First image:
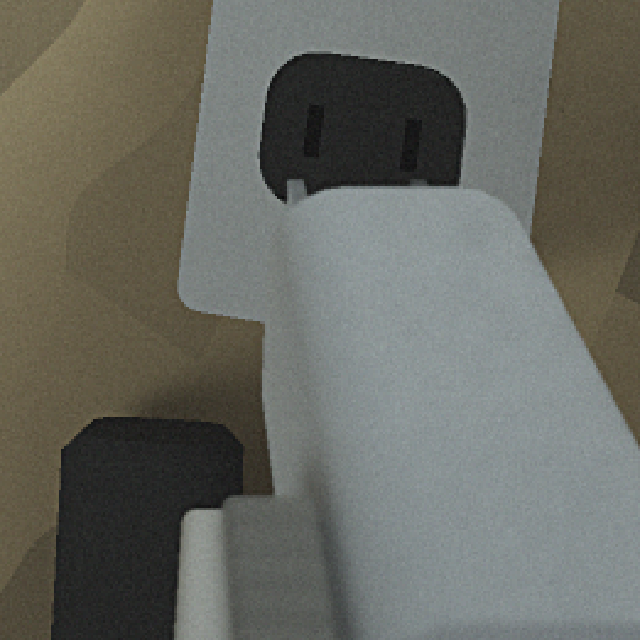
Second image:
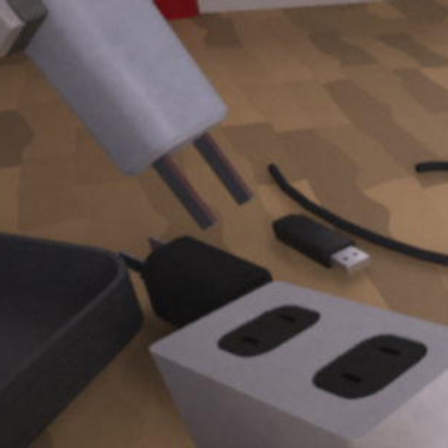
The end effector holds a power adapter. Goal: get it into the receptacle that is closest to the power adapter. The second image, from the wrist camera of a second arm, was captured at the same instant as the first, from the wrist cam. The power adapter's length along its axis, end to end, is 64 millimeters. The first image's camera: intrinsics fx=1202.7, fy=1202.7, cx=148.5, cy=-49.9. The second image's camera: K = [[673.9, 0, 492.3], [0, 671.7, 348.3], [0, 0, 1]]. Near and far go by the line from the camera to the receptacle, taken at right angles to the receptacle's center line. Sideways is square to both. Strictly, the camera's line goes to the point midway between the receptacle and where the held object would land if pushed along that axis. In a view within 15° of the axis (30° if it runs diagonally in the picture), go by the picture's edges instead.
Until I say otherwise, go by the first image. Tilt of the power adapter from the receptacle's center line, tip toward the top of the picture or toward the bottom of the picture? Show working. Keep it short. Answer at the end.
Tip at [354, 204]
50 mm back along its center line: [477, 613]
If it were straight, that would be at [384, 356]
The difference has a component of 274.8 px toward the bottom of the picture
At about 15.57 px/mm, that's 274.8 / 15.57 = 17.6 mm
Its rear end leans asin(17.6 / 50) = 21° that way, so its tip points toward the top of the picture
=> up
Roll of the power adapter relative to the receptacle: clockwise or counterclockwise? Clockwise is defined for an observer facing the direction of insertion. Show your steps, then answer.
Across its tip, its midline runs from [286, 204] to [422, 204]
Matched to the receptacle, that would run from [287, 198] to [421, 210]
So it's rolled about 6° counterclockwise
=> counterclockwise
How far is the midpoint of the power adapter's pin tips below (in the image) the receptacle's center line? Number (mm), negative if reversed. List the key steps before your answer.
Tip at [354, 204], receptacle at [361, 138]
Gap along the axis ≈ 32.1 mm
Pushed straight in, it lands at [345, 156]
Its miss has a component of 18.9 px toward the bottom of the picture
Scale that way ≈ 7.64 px/mm
Offset = 18.9 / 7.64 = 2.5 mm
=> 2.5
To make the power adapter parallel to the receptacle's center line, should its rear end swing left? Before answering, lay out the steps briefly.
Tip at [354, 204]
50 mm back along its center line: [477, 613]
If it were straight, that would be at [384, 356]
The difference has a component of 97.0 px right
At about 15.84 px/mm, that's 97.0 / 15.84 = 6.1 mm
Its rear end leans asin(6.1 / 50) = 7° that way, so its tip points left
=> yes
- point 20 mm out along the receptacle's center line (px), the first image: [369, 162]
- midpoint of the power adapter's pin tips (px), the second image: [229, 214]
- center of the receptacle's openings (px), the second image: [269, 329]
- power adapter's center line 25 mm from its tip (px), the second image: [161, 123]
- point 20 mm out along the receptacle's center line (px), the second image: [245, 262]
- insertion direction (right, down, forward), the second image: [0.13, 0.84, 0.52]
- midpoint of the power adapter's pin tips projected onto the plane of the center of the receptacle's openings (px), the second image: [268, 324]
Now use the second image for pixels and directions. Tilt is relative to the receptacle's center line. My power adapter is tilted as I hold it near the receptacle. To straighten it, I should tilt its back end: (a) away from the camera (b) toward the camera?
b
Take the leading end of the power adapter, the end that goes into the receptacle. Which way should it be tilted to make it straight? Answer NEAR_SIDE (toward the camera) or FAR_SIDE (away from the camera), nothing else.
FAR_SIDE
